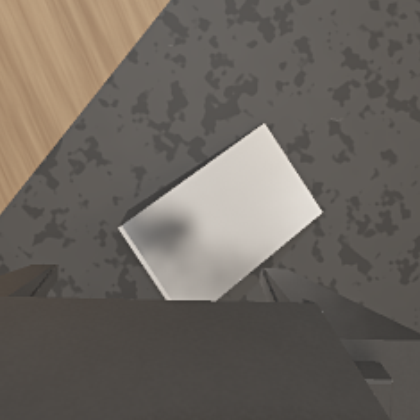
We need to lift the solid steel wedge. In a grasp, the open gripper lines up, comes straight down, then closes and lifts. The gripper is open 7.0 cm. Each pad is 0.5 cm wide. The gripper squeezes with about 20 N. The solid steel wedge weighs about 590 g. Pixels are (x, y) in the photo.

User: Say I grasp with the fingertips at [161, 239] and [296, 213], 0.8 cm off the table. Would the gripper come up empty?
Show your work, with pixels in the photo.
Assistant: Way in: a finger hits the solid steel wedge at [146, 261].
Answer: Yes
